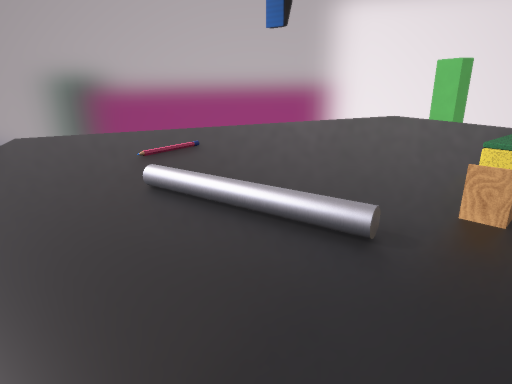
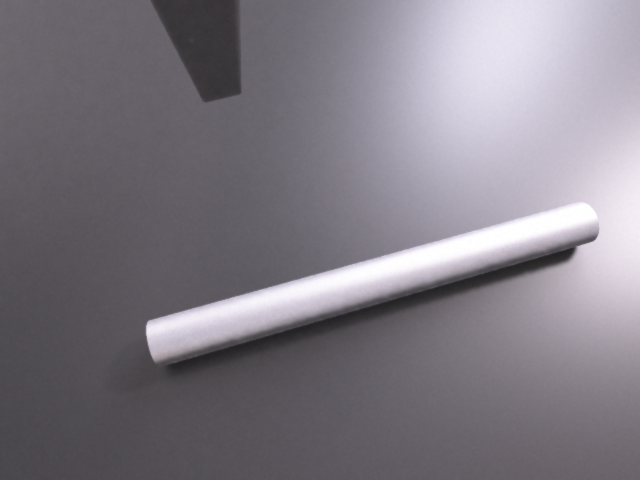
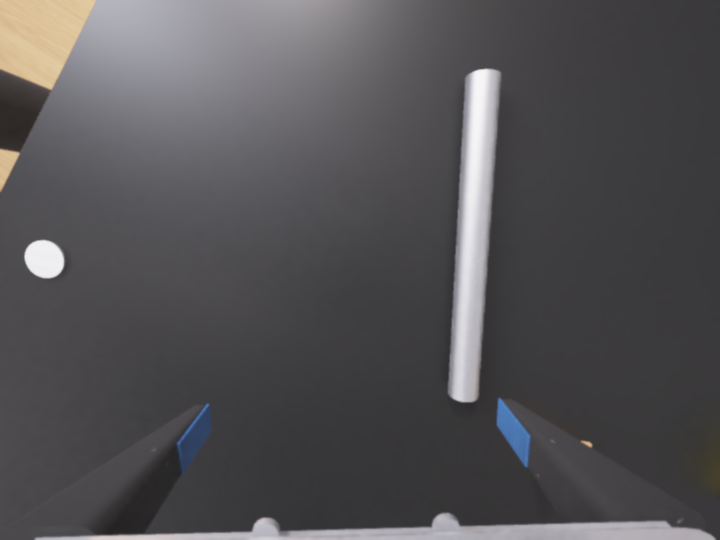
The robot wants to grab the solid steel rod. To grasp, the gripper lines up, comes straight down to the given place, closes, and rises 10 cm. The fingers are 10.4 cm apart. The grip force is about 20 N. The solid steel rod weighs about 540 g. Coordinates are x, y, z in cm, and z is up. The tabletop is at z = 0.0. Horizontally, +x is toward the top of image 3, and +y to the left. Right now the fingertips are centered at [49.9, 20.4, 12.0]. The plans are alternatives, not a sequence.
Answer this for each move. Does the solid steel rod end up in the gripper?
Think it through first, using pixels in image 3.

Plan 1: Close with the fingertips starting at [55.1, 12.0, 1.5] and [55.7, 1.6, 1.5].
Open fingertips: [484, 243] and [642, 234]
Their height above the table: 1.5 cm
Way in: a finger hits the solid steel rod at [481, 238].
Answer: No

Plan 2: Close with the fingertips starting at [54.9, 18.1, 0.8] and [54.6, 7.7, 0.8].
Open fingertips: [389, 245] and [542, 250]
Their height above the table: 0.8 cm
Way in: clear.
The fingers overlap it by 1.3 cm from their tips.
Width at the pads: 2.0 cm
Once gripped, the pads press on it head-on.
Weight: about 540 g
Center of mass: [472, 247], 0.1 cm horizontally from the middle of where it's gripped
The pads can hold that.
Answer: Yes

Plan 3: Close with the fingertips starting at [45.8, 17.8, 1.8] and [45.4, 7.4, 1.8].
Open fingertips: [392, 381] and [542, 385]
Their height above the table: 1.8 cm
Way in: clear.
The fingers overlap it by 0.2 cm from their tips.
They meet a corner or a slope.
That's too steep for friction to hold.
Answer: No

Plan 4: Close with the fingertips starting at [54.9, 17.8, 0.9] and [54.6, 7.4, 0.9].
Open fingertips: [393, 245] and [547, 250]
Their height above the table: 0.9 cm
Way in: clear.
The fingers overlap it by 1.2 cm from their tips.
Width at the pads: 2.0 cm
Once gripped, the pads press on it head-on.
Weight: about 540 g
Center of mass: [472, 247], 0.1 cm horizontally from the middle of where it's gripped
The pads can hold that.
Answer: Yes

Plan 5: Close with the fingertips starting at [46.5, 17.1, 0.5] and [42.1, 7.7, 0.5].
Open fingertips: [400, 363] and [526, 417]
Their height above the table: 0.5 cm
Way in: clear.
The fingers overlap it by 1.5 cm from their tips.
They meet a corner or a slope.
That's too steep for friction to hold.
Answer: No

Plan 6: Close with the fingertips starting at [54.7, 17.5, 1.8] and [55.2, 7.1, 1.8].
Open fingertips: [399, 251] and [561, 242]
Their height above the table: 1.8 cm
Way in: clear.
The fingers overlap it by 0.2 cm from their tips.
They meet a corner or a slope.
That's too steep for friction to hold.
Answer: No
